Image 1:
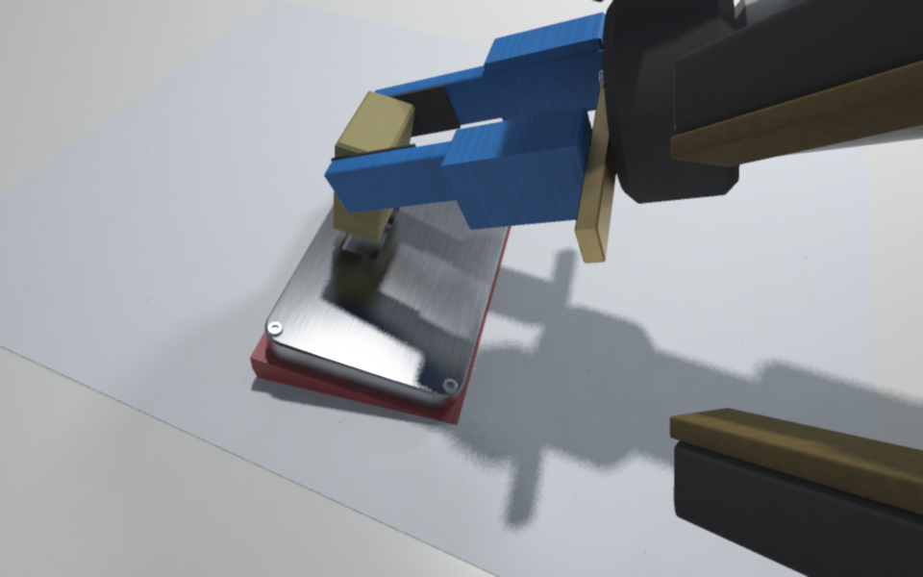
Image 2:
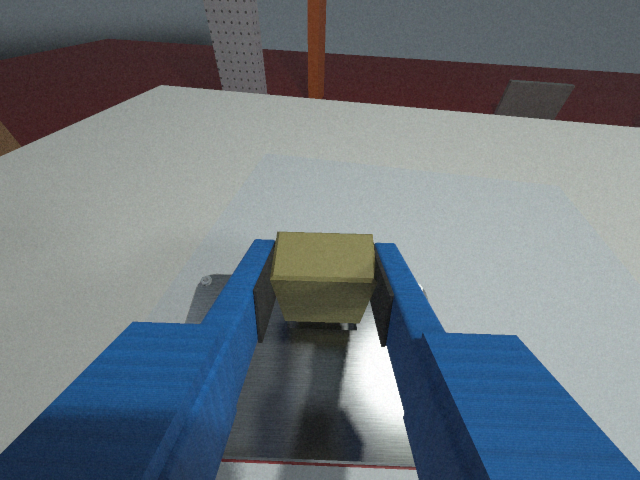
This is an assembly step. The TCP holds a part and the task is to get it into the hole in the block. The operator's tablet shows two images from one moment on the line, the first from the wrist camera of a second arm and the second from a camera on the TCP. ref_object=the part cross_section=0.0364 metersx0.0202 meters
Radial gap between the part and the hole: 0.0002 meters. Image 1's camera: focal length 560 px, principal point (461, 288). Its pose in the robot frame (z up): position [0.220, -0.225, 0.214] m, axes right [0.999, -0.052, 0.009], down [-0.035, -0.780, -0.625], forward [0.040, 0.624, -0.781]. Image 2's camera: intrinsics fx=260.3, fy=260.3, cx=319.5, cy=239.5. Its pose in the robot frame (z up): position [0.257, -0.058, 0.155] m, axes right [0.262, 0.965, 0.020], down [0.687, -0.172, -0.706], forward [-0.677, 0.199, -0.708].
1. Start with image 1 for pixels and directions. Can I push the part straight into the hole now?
Yes. It's lined up and straight, so slide it straight in.

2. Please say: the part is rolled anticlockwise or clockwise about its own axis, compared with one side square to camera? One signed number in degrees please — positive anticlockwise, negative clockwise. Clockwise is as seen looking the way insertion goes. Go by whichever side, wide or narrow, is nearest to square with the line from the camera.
-16
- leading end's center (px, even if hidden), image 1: (369, 209)
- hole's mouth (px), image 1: (368, 224)
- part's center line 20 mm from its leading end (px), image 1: (372, 177)
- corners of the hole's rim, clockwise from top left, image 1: (360, 192), (400, 205), (375, 259), (332, 245)
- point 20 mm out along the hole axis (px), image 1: (370, 194)
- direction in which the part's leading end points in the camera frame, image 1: [-0.19, 0.57, 0.80]
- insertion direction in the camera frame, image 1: [-0.20, 0.58, 0.79]
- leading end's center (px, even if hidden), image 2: (322, 303)
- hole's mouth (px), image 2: (322, 309)
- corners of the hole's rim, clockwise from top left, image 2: (290, 290), (355, 293), (356, 330), (286, 327)
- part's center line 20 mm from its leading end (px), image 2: (323, 287)
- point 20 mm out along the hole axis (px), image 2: (323, 296)
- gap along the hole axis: 10.6 mm
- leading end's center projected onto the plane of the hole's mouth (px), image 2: (322, 309)
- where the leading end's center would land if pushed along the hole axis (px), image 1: (367, 224)

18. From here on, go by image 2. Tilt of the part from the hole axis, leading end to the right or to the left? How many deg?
1° right
